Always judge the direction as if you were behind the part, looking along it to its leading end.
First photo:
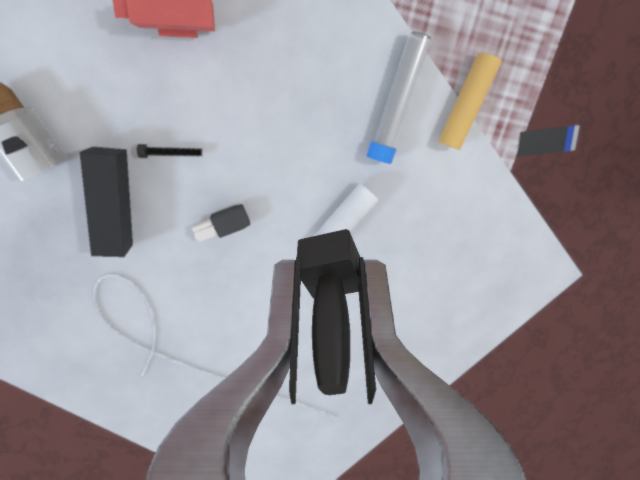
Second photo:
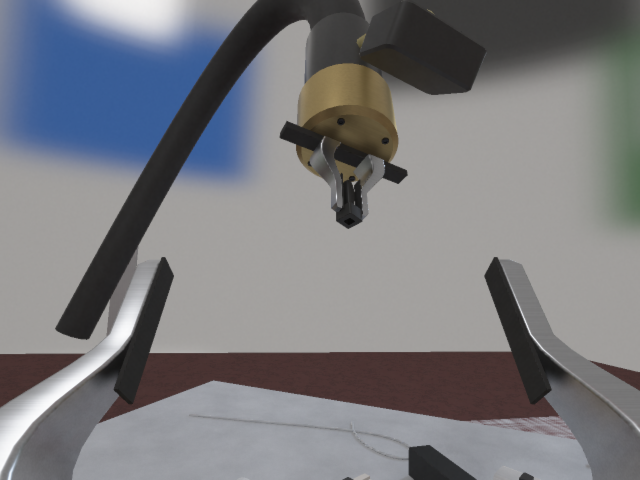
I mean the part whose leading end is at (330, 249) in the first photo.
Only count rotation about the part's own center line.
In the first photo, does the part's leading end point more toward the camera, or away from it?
Away

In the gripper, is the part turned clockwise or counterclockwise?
Counterclockwise
